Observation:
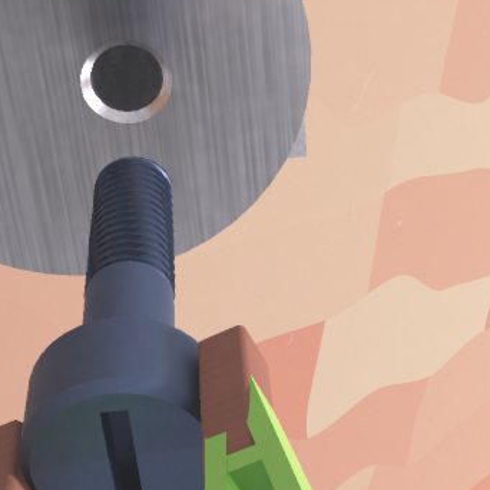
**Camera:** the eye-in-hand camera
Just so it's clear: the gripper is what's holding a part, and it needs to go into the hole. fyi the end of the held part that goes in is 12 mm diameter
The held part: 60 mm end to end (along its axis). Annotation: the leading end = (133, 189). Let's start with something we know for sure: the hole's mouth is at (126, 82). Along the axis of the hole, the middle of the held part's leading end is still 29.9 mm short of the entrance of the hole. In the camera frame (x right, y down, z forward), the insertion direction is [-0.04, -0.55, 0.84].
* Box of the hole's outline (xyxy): [89, 48, 163, 115]
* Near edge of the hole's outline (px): (127, 48)
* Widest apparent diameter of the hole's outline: 74 px
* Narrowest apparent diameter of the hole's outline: 67 px
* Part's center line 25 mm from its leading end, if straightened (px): (130, 284)

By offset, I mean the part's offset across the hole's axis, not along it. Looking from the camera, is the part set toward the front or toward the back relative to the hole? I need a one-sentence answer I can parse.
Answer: It is set toward the back.

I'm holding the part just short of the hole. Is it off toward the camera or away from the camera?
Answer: It's off away from the camera.

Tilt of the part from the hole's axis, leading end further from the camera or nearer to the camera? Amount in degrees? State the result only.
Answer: 0°
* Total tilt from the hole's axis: 0°
